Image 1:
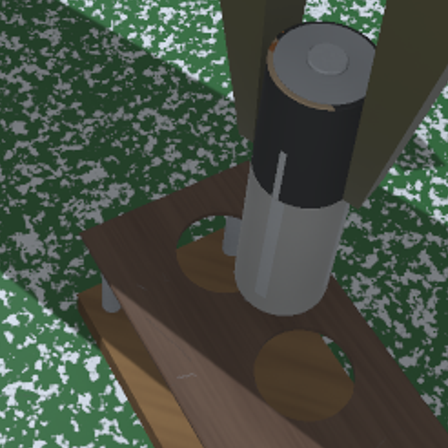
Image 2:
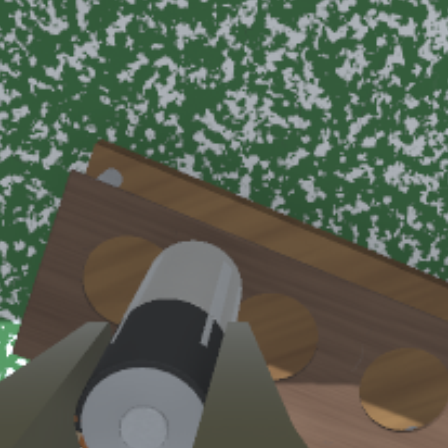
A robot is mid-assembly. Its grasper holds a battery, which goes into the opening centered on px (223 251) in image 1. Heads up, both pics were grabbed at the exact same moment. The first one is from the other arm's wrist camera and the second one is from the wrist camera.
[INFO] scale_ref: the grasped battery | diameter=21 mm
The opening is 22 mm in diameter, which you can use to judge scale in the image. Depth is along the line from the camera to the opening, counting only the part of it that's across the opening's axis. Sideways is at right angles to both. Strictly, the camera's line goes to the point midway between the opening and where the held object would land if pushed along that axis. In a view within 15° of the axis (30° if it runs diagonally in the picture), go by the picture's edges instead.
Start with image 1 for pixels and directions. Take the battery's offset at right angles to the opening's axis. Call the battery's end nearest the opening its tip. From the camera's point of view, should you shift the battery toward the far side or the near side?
The far side
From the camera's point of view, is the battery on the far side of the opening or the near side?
The near side
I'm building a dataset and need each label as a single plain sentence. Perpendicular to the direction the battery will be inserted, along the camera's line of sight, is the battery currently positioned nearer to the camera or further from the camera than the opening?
It is positioned nearer to the camera.
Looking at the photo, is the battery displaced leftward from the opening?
No
